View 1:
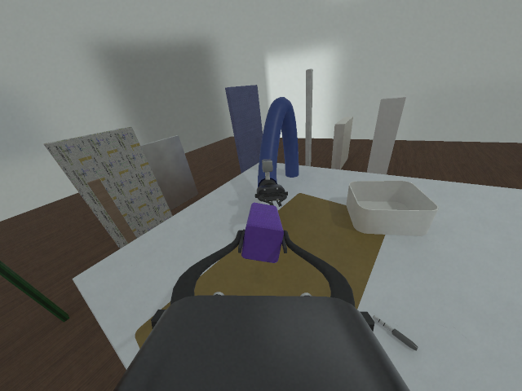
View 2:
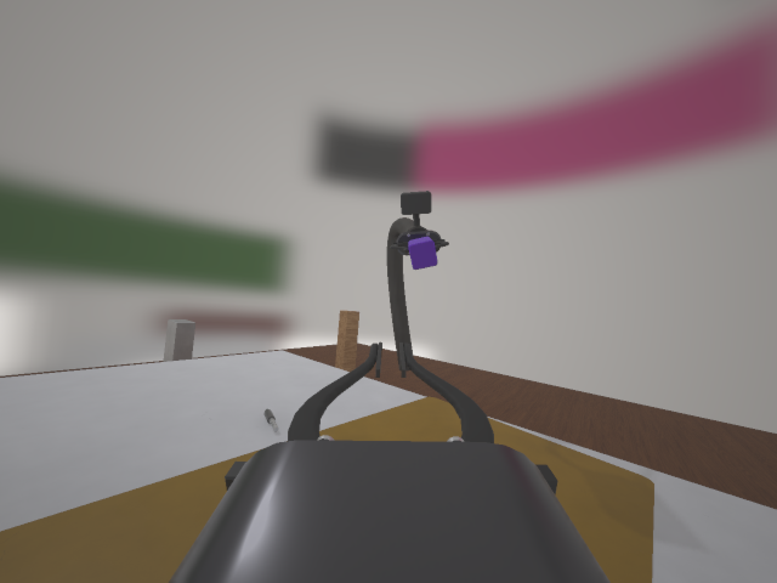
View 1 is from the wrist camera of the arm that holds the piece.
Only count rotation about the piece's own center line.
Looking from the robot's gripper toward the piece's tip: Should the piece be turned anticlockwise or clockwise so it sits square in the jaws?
Anticlockwise
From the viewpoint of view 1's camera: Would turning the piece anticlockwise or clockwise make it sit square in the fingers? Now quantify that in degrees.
Anticlockwise, 9.2°
